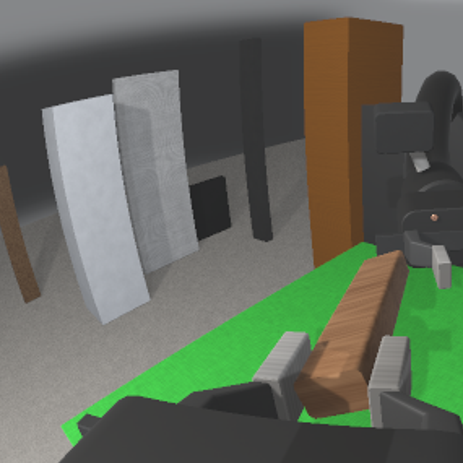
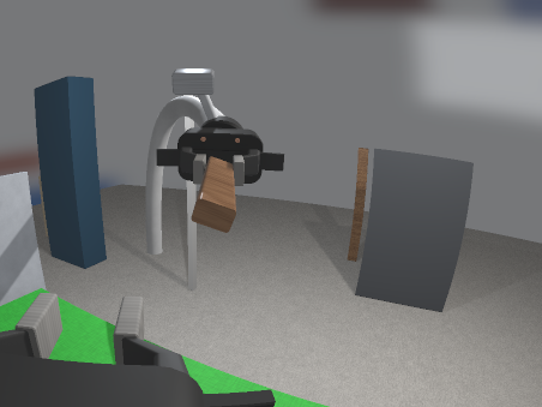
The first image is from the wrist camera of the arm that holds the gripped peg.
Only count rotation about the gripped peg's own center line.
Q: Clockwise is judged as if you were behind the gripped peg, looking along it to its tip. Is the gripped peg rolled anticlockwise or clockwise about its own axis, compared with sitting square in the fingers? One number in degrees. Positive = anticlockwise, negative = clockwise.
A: 17

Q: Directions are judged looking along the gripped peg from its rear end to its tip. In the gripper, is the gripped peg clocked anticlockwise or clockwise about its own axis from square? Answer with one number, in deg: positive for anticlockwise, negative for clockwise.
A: 17
